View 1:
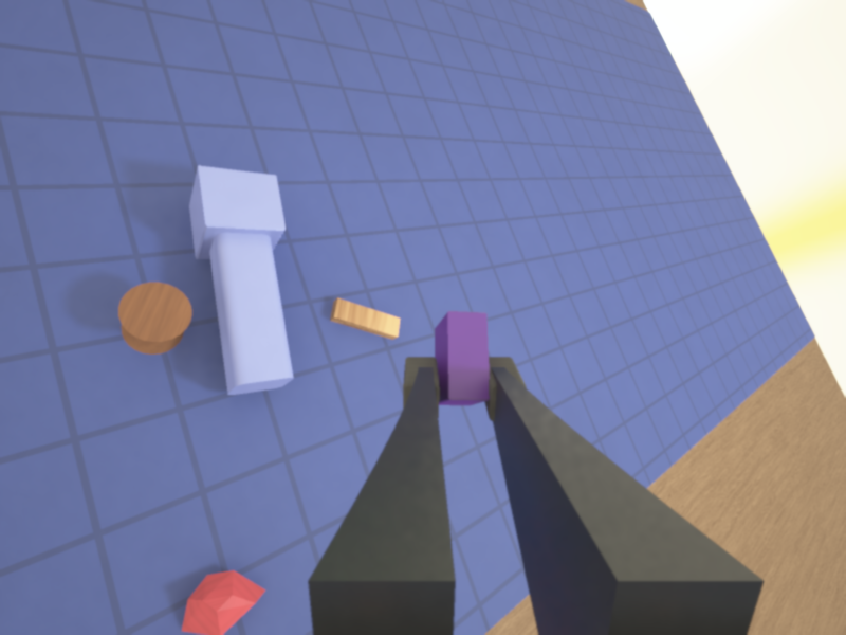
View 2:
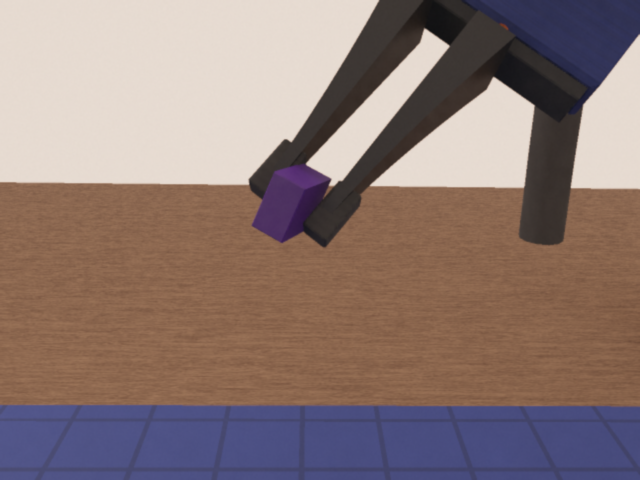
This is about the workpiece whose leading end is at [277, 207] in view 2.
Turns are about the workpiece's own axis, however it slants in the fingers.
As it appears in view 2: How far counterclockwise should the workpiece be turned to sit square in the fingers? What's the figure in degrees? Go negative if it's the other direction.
-9
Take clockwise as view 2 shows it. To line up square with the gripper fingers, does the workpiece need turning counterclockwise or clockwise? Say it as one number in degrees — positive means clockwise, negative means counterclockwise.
9
